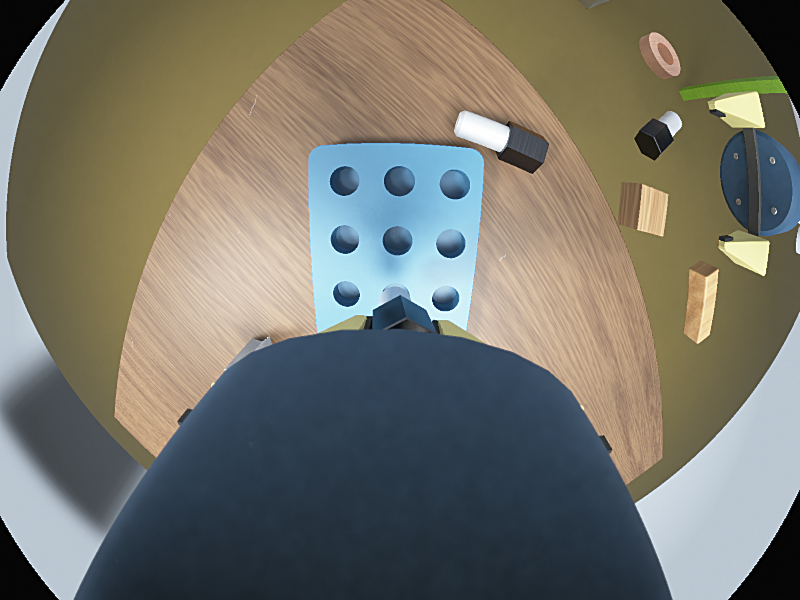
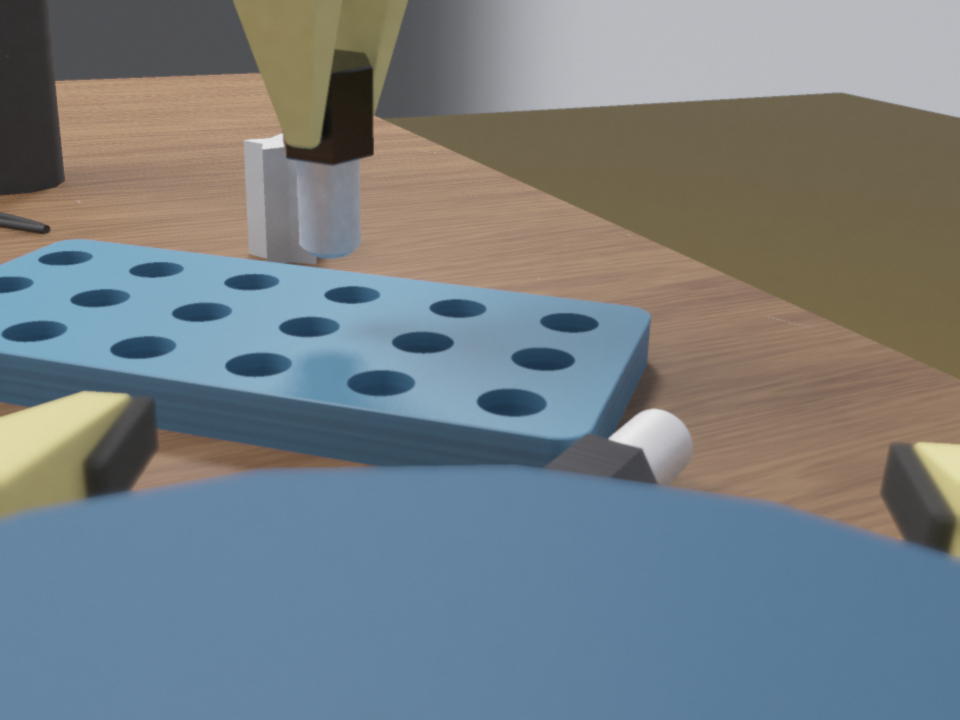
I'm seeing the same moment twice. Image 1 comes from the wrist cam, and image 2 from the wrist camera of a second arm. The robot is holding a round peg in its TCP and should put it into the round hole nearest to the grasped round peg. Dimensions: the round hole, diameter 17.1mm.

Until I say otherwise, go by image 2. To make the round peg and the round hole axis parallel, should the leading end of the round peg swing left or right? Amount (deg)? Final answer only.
0°
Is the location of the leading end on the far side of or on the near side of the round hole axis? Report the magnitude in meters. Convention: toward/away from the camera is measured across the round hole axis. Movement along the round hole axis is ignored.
near side, 0.0033 m
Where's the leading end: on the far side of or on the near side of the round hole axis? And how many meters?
near side, 0.0033 m
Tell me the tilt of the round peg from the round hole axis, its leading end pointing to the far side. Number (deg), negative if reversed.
+8
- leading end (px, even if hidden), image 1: (394, 300)
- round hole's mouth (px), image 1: (395, 296)
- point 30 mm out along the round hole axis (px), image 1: (392, 318)
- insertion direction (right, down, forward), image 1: [0.06, -0.40, 0.92]
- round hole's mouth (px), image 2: (309, 326)
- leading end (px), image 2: (330, 249)
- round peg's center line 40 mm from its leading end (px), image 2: (326, 104)
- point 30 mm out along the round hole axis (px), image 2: (306, 222)
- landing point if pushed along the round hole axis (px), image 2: (332, 330)
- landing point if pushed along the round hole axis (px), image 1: (396, 285)
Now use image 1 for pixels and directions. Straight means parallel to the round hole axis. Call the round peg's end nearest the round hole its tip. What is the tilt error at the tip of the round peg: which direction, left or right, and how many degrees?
Left, 7°
